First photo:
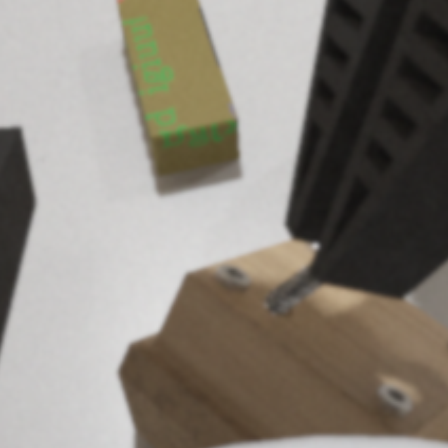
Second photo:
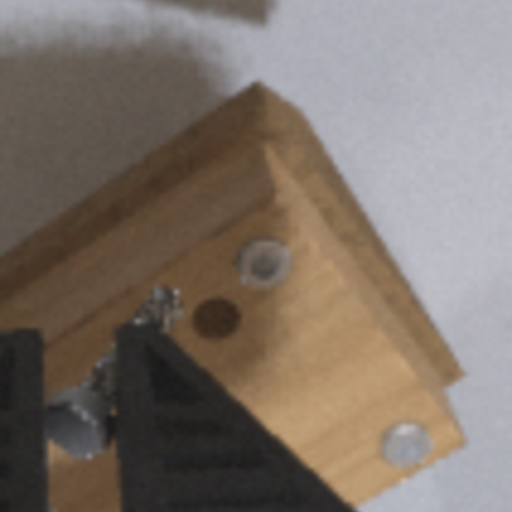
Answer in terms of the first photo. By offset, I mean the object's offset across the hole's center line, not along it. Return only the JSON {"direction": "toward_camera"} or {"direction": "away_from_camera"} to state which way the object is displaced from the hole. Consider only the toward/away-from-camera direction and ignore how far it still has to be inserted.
{"direction": "toward_camera"}
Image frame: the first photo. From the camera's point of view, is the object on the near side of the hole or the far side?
The near side.
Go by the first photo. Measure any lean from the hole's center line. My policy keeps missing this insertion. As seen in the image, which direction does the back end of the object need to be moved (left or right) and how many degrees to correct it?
Left, 20 degrees
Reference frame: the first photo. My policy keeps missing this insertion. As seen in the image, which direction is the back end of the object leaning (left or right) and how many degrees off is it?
Right, 20 degrees
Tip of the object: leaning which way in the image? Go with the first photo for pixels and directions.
Left
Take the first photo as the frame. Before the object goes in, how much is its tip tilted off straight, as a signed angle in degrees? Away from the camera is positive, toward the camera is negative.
+21°
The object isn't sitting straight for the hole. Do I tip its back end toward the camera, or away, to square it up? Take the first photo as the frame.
Away
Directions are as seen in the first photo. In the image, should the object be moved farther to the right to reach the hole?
Yes
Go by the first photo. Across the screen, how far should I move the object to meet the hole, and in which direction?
0.8 mm to the right
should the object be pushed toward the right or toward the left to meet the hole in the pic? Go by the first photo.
toward the right
